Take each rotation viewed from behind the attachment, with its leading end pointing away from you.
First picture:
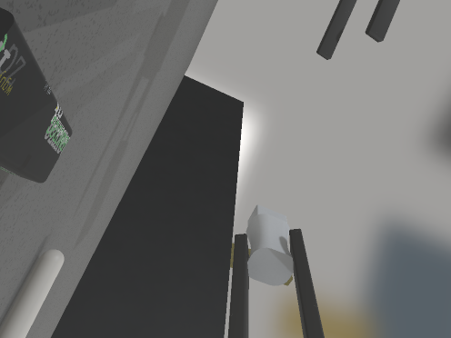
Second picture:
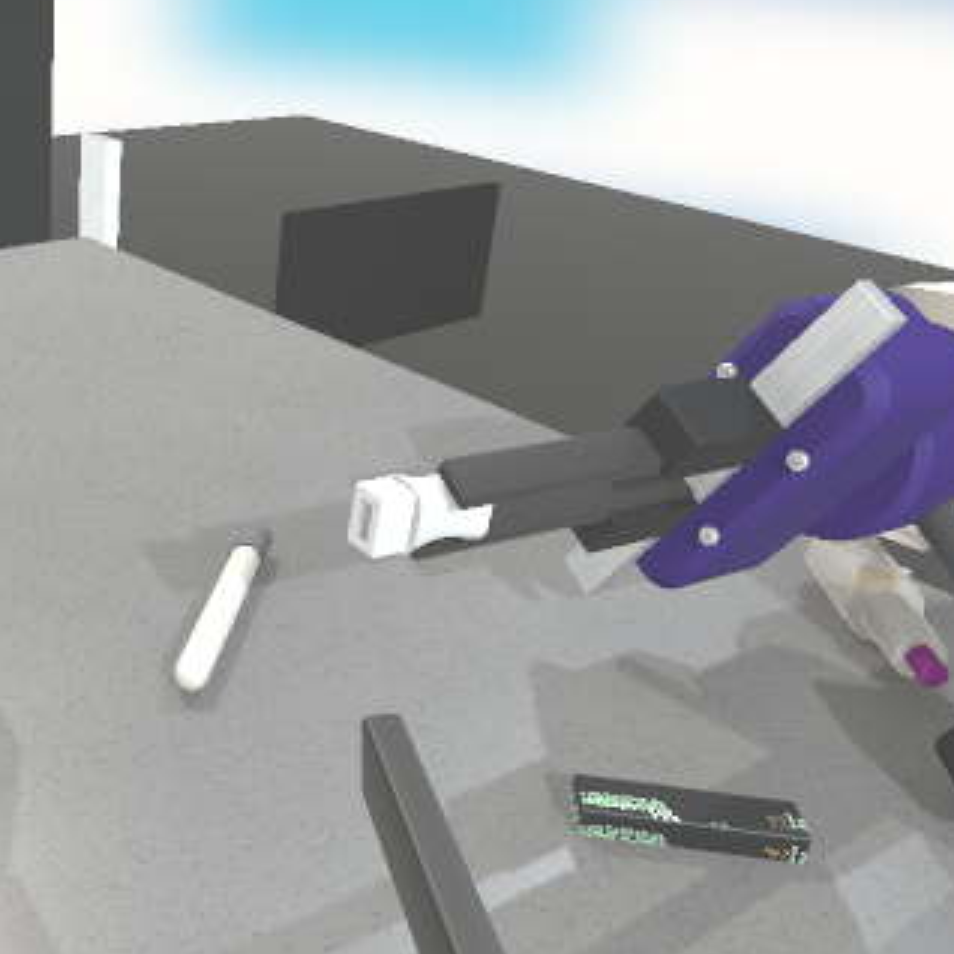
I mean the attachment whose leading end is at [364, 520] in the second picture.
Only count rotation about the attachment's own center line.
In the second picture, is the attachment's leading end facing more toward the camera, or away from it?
toward

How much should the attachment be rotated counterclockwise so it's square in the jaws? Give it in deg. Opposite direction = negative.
30
